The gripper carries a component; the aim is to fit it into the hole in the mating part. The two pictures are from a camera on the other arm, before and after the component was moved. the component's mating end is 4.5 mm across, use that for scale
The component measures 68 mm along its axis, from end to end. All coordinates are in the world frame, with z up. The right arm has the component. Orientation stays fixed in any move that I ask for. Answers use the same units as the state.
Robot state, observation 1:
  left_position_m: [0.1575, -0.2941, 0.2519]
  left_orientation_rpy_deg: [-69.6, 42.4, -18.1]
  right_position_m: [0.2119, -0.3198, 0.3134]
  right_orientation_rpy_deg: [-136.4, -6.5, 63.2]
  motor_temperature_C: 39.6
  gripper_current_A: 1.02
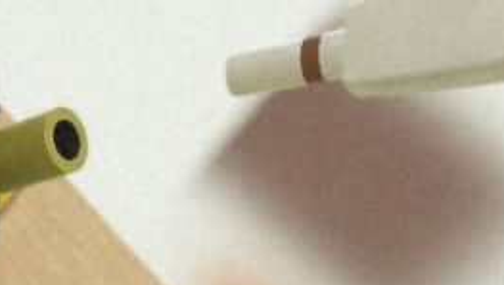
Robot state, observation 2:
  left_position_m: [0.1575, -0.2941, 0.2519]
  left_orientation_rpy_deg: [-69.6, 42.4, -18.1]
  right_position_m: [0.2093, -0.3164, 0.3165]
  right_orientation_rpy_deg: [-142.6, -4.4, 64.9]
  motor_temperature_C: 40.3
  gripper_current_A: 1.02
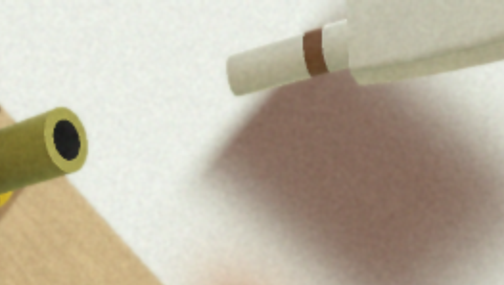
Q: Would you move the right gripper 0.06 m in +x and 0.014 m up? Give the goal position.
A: [0.2693, -0.3164, 0.3305]
